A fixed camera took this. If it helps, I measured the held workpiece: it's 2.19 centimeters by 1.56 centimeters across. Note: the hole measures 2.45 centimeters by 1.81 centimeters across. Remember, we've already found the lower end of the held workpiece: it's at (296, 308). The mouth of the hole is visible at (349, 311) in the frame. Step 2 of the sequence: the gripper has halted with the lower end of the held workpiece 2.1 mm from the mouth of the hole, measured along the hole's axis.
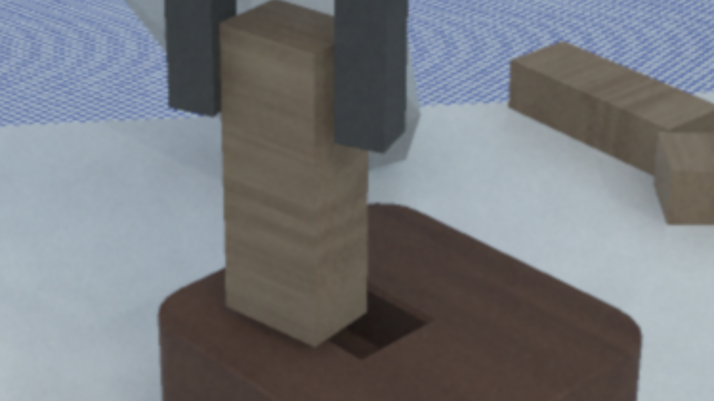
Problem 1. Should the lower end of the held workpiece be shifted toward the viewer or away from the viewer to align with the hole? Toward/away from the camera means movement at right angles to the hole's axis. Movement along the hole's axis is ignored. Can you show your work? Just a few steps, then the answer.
Tip at (296, 308), hole at (349, 311)
Gap along the axis ≈ 2.1 mm
Pushed straight in, it lands at (296, 318)
Its miss has a component of 7.8 px toward the viewer
Scale that way ≈ 2.85 px/mm
Offset = 7.8 / 2.85 = 2.7 mm
So: away
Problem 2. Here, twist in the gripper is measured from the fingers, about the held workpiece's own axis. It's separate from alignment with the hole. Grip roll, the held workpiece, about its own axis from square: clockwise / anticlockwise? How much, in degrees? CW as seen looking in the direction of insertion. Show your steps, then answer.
Across its tip, its midline runs from (252, 289) to (341, 329)
Square in the fingers, that would run from (245, 295) to (348, 322)
So it's rolled about 14° clockwise
So: clockwise, 14°
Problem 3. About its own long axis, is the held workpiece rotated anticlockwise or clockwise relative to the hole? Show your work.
Across its tip, its midline runs from (252, 289) to (341, 329)
Matched to the hole, that would run from (257, 286) to (336, 332)
So it's rolled about 8° anticlockwise
So: anticlockwise
